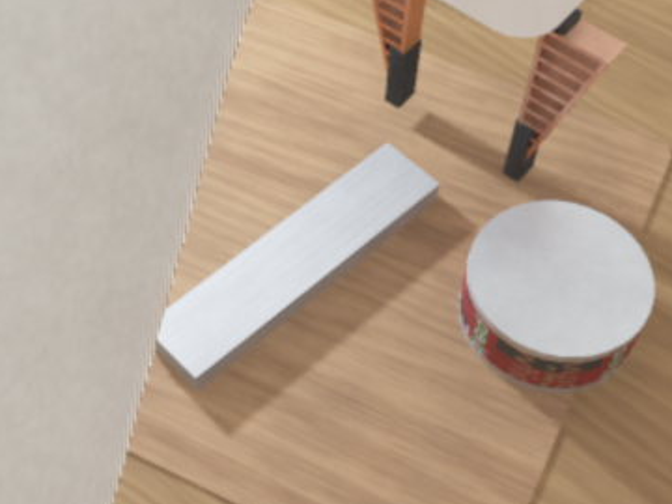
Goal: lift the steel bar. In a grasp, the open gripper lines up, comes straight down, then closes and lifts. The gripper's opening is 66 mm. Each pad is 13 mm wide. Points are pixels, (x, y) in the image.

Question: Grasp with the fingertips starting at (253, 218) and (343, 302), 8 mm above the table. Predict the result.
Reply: It's held firmly, and lifts cleanly.
